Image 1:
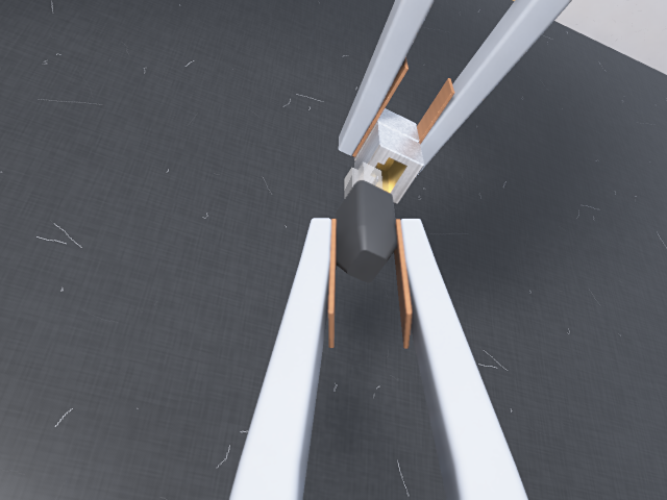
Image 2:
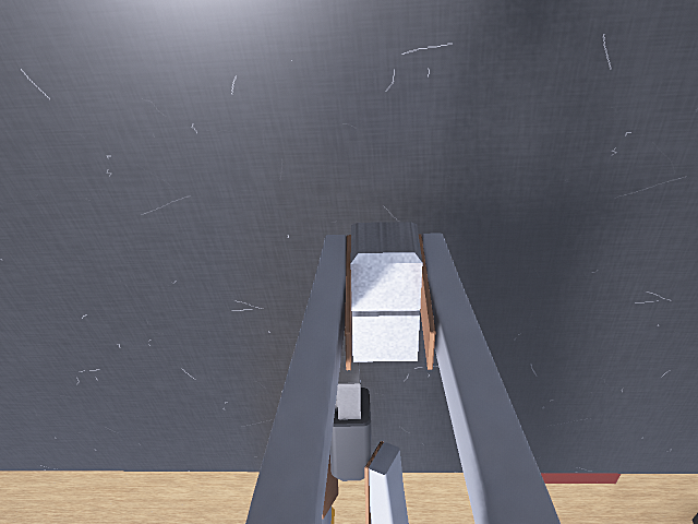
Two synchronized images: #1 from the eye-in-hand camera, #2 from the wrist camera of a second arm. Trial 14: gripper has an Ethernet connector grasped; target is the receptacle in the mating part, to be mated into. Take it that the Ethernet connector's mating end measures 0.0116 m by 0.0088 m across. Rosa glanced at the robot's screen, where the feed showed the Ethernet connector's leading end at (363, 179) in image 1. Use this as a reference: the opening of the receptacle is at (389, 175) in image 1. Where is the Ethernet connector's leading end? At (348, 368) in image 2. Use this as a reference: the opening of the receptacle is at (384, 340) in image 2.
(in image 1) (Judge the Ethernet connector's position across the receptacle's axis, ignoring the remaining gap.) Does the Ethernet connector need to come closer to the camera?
No.
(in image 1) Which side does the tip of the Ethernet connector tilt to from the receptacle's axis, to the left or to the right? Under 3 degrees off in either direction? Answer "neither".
neither
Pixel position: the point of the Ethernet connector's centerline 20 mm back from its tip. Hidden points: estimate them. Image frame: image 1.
(364, 214)
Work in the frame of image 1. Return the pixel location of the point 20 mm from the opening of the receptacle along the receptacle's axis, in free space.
(392, 207)
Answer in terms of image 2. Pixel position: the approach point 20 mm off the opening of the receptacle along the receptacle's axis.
(383, 391)
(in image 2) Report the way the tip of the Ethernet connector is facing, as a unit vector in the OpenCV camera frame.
[-0.02, -0.82, -0.57]
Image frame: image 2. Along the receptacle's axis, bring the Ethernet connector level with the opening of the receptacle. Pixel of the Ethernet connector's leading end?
(347, 340)
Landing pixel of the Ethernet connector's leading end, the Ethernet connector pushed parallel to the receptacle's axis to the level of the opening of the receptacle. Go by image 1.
(362, 163)
